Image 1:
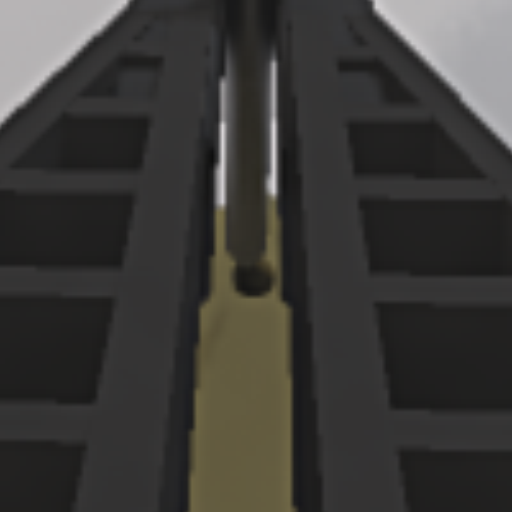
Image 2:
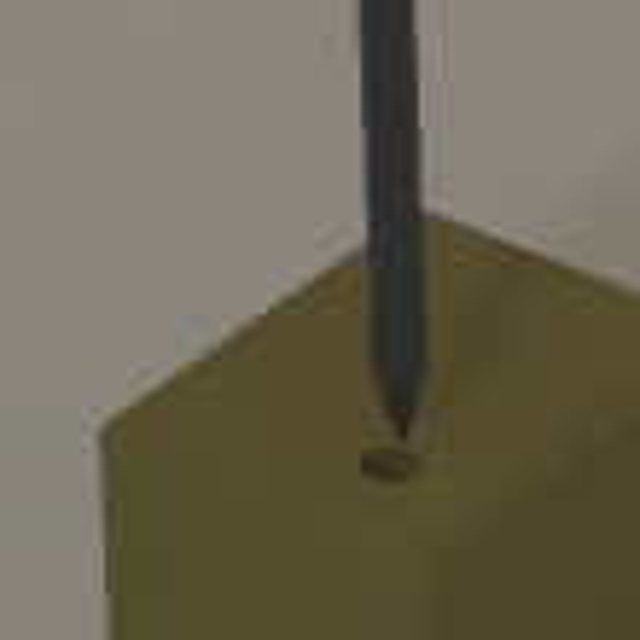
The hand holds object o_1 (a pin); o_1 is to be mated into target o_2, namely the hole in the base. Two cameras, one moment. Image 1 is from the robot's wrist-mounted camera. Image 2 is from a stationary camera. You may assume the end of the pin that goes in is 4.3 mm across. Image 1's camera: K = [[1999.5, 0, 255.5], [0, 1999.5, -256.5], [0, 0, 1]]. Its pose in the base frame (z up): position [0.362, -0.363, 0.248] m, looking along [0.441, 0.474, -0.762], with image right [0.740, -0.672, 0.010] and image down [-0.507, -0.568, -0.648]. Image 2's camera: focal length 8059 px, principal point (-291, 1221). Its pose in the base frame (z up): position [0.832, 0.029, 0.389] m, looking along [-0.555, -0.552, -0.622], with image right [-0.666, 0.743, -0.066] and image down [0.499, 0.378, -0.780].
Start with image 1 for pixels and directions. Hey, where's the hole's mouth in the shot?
(253, 276)
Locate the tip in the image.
(245, 266)
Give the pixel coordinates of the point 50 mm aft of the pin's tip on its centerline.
(250, 62)
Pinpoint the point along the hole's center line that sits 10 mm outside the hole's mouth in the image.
(254, 233)
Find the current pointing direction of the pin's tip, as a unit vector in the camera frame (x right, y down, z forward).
[-0.01, 0.57, 0.82]
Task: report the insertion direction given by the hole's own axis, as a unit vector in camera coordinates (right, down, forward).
[-0.01, 0.65, 0.76]
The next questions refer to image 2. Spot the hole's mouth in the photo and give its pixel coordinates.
(391, 464)
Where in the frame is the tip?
(402, 440)
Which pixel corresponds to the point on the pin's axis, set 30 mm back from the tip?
(389, 80)
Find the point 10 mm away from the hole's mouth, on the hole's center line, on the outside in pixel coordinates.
(389, 353)
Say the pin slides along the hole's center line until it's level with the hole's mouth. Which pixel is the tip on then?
(402, 464)
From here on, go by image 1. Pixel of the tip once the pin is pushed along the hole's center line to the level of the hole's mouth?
(245, 275)
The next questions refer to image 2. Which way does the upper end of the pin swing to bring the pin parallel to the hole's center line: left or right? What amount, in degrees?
Right, 1 degree
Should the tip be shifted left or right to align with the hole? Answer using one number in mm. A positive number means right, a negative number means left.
-0.9
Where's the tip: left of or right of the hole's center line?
Right
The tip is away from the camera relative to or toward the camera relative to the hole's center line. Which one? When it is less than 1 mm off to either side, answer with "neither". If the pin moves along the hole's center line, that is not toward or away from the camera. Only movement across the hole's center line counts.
neither
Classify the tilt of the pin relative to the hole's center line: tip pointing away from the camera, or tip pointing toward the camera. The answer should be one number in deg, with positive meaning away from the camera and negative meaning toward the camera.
-6
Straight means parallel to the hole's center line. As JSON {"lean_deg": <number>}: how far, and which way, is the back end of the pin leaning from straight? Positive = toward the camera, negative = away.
{"lean_deg": -6}
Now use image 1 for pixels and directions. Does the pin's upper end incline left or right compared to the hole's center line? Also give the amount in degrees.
0 degrees
